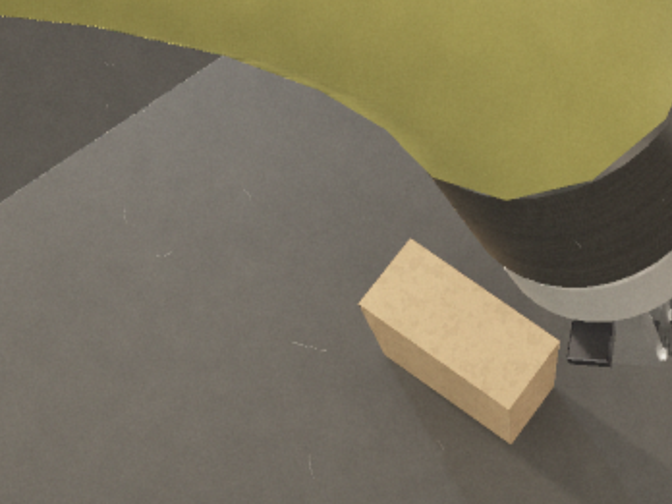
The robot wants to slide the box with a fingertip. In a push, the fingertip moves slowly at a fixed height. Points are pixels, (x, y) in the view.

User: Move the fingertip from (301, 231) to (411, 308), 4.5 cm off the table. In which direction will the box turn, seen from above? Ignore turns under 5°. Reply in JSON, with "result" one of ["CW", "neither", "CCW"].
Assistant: {"result": "neither"}
